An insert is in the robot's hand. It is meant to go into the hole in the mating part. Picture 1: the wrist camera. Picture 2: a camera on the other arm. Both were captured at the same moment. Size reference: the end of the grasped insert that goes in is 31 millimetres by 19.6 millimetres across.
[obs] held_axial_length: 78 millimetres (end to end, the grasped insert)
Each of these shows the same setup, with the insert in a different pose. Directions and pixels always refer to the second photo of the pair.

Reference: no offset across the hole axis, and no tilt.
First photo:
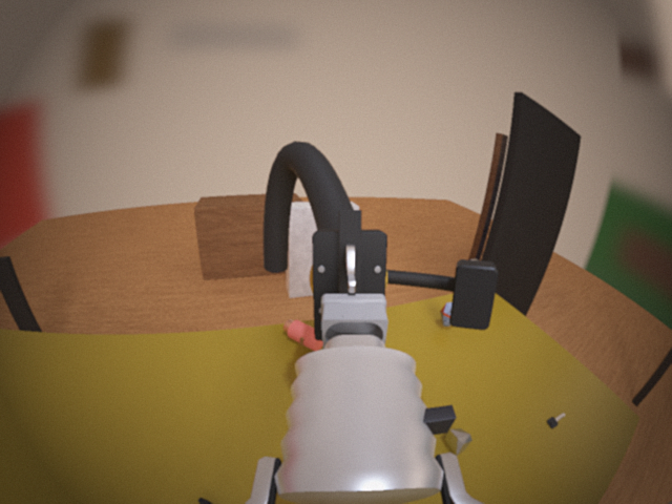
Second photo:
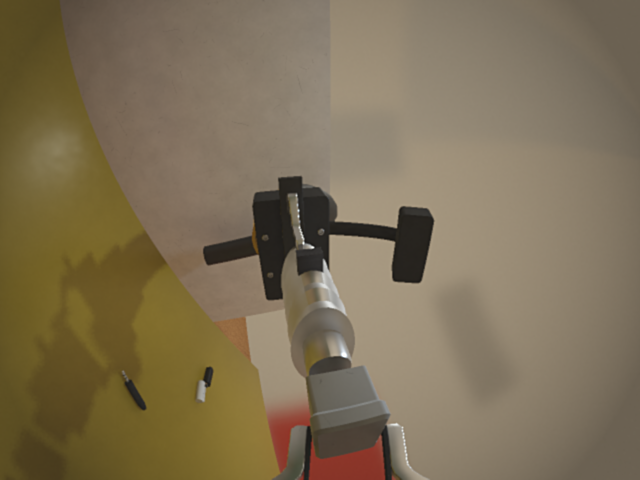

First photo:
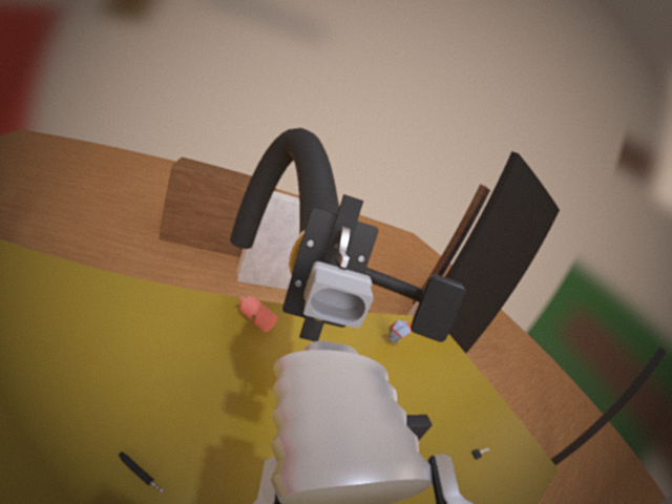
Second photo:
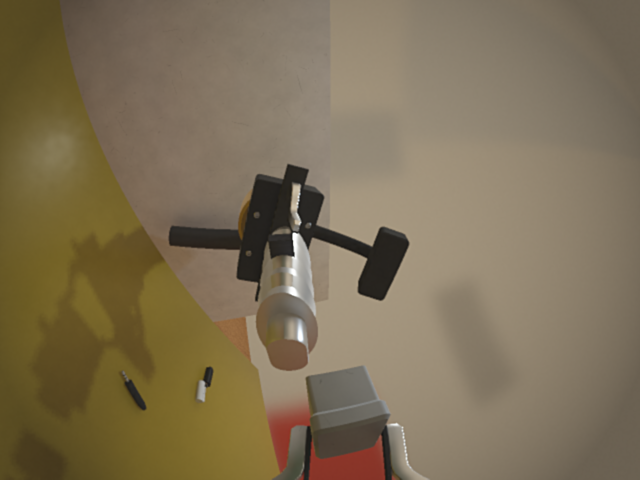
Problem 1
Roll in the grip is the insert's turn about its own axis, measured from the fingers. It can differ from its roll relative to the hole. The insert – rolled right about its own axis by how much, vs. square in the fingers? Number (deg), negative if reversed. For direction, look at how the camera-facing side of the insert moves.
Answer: -19
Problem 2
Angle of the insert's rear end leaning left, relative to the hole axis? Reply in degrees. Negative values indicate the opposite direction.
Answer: -6
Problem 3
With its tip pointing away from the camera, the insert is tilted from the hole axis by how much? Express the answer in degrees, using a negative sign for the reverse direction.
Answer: 5
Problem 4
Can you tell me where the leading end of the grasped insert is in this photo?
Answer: [288, 356]
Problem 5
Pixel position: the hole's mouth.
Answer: [335, 392]
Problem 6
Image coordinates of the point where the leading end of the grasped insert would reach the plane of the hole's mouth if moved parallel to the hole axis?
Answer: [294, 399]
